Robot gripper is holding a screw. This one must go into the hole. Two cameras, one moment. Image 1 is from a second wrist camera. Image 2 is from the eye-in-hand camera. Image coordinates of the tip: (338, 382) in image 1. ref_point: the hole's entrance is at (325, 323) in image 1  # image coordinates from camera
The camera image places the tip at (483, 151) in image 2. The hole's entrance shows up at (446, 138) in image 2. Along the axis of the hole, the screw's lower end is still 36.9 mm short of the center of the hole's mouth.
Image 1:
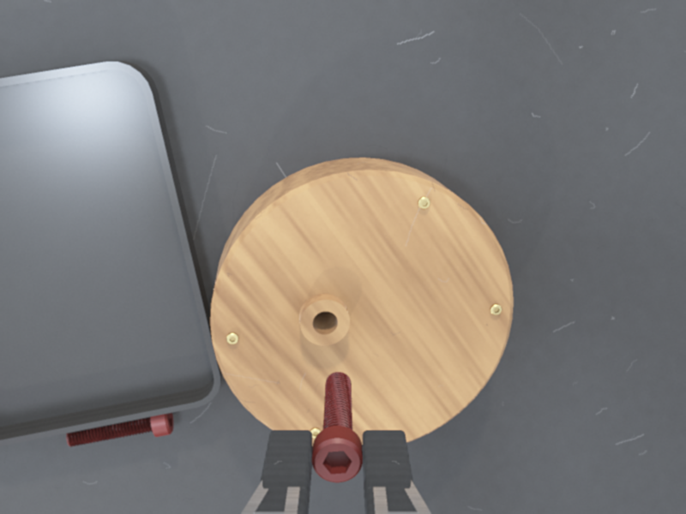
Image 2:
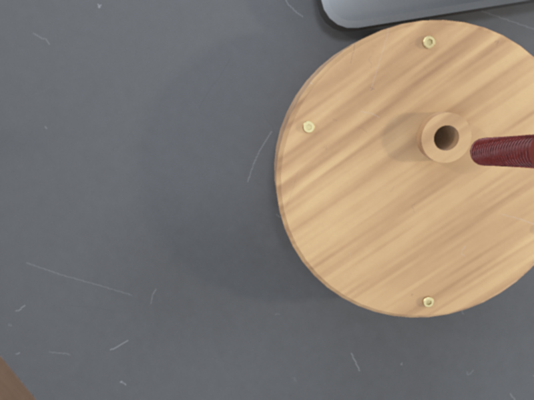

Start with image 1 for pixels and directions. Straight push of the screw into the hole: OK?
No. Swing the screw's rear end 7° right and 3° away from the camera, pivoting on its tip. Move the screw 3.2 mm toward the camera. Then slide it straight in.
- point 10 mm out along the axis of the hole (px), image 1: (328, 335)
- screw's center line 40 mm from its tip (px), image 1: (337, 461)
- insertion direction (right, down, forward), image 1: [-0.12, -0.31, 0.94]
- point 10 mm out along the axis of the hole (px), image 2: (457, 140)
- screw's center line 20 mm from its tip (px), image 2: (522, 151)
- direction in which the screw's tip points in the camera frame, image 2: [-0.04, -0.09, 0.99]
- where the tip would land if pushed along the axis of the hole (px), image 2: (437, 139)
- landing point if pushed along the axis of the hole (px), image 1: (326, 331)
